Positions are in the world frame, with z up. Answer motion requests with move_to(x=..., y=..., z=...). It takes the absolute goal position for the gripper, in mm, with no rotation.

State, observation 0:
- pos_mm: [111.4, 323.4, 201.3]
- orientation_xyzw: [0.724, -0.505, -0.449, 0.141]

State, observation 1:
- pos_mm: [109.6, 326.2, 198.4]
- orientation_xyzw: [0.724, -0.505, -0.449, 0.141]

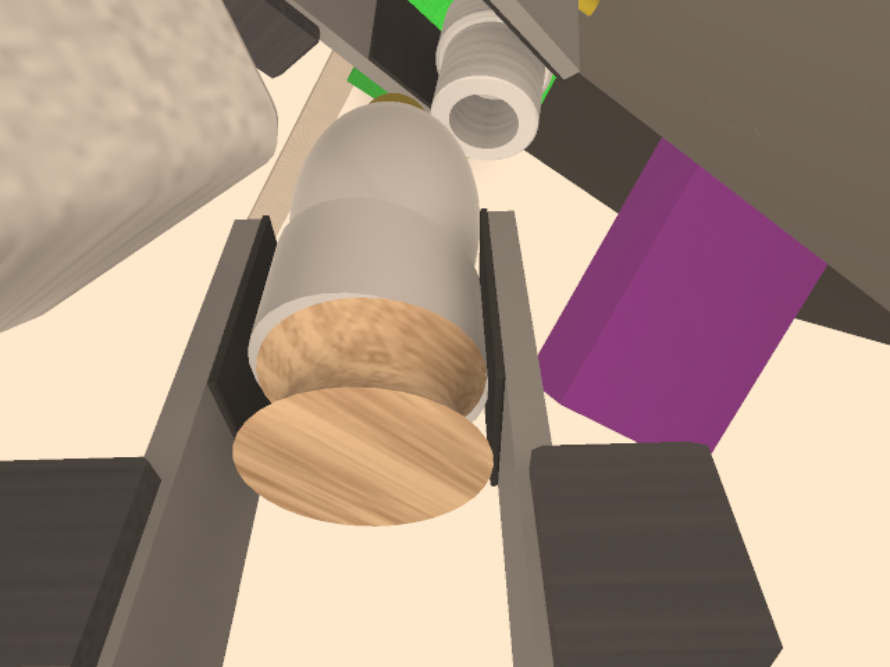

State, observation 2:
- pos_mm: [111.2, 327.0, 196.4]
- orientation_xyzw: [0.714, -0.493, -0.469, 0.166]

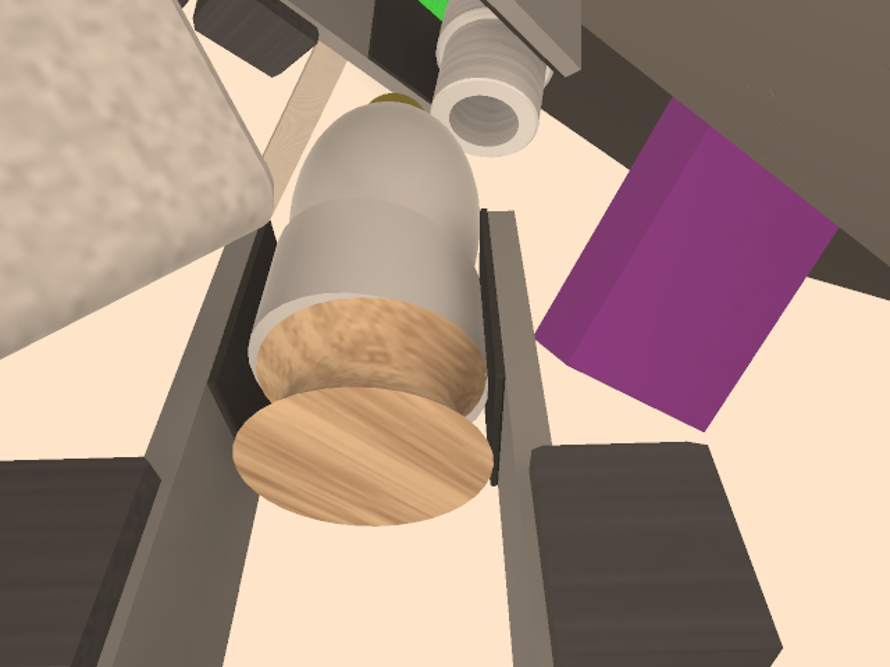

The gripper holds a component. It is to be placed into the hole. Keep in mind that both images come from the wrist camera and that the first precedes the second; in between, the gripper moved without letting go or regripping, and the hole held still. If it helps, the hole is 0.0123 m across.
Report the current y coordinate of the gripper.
327.0 mm
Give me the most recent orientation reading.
[0.714, -0.493, -0.469, 0.166]
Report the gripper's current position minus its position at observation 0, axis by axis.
[-0.2, 3.6, -4.9]
